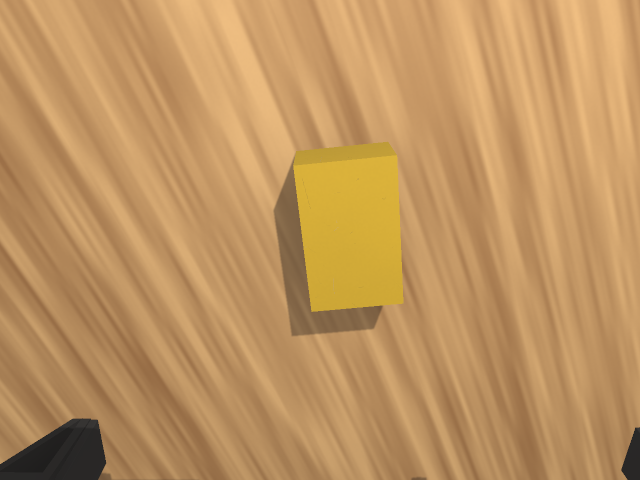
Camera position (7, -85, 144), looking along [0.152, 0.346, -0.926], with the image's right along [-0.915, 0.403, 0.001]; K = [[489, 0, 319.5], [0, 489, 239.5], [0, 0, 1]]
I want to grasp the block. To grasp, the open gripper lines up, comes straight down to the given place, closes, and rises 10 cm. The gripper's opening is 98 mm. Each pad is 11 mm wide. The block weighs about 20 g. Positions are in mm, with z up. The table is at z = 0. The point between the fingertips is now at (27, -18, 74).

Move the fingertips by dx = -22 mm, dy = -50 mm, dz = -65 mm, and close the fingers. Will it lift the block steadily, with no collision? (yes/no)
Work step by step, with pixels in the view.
Open fingertips: (170, 99) and (536, 106)
Their height above the table: 9 mm
Way in: clear.
Between the pads: nothing. They close 6 mm to the side of it.
Answer: no
